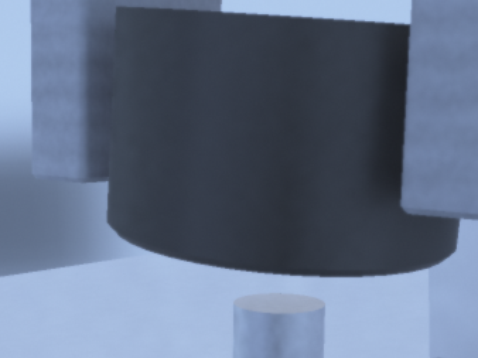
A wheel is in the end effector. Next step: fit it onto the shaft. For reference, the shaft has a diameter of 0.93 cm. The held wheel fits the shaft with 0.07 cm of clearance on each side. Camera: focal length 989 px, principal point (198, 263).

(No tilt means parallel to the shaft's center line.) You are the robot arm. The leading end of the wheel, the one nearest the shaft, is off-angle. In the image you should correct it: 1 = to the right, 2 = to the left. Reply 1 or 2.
1
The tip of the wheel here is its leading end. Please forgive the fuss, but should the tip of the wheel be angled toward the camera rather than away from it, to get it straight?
Yes
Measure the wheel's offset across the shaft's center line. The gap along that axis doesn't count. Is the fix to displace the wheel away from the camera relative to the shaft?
Yes
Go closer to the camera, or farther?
Farther.
